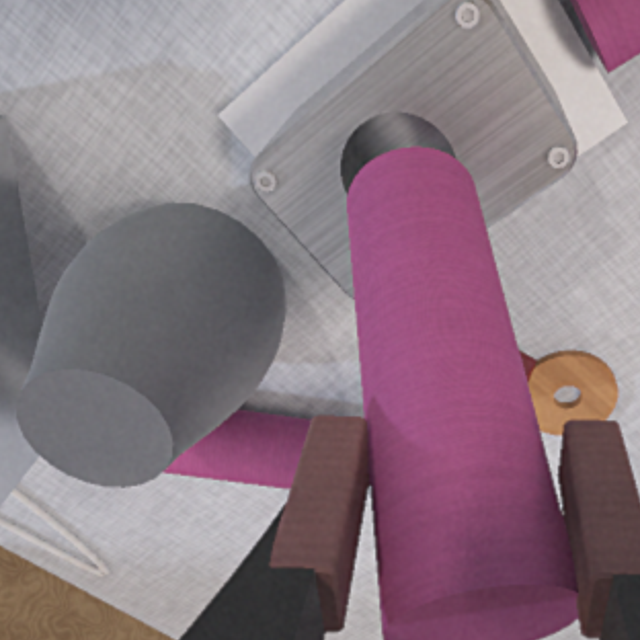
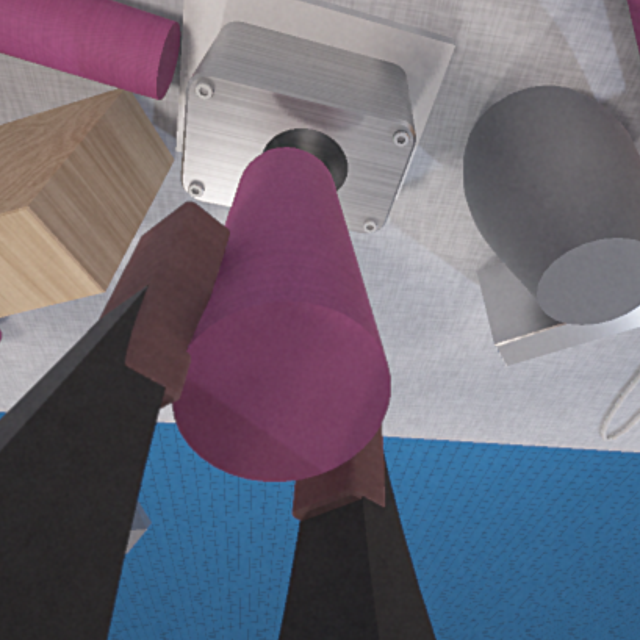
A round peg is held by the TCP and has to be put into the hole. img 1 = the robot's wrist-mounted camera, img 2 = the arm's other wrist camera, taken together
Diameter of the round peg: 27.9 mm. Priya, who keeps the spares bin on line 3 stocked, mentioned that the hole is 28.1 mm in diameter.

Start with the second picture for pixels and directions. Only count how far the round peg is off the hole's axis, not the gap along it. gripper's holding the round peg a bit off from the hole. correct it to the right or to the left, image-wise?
to the right
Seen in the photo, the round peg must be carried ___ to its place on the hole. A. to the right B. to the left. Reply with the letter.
A
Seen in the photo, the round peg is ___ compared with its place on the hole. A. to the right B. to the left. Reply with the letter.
B
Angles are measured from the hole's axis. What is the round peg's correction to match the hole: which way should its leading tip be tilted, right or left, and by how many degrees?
Right, 3 degrees
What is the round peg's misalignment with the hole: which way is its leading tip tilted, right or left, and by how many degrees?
Left, 3 degrees
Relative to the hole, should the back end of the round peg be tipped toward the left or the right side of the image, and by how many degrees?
Toward the left side, 3 degrees
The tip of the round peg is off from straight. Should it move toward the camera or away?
toward
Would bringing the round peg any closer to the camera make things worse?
Yes
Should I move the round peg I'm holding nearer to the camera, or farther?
I should move it farther.
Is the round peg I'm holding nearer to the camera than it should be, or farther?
It's nearer than it should be.
